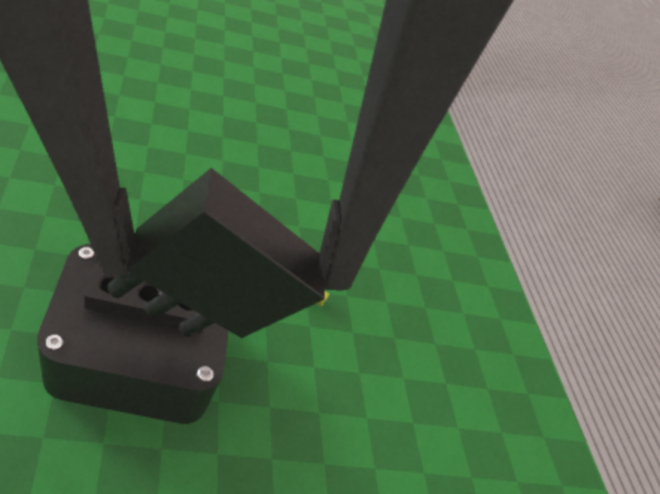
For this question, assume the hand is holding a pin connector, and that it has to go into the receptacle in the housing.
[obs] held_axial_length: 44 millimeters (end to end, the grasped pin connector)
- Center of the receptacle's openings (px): (149, 292)
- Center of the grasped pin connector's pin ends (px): (152, 310)
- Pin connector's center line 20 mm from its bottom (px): (200, 280)
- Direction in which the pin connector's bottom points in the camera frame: [-0.67, 0.38, 0.64]
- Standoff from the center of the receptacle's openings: 10.9 mm
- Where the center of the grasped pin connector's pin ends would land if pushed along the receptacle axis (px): (147, 331)

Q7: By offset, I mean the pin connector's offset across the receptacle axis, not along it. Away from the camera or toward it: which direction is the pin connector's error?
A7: Toward the camera.
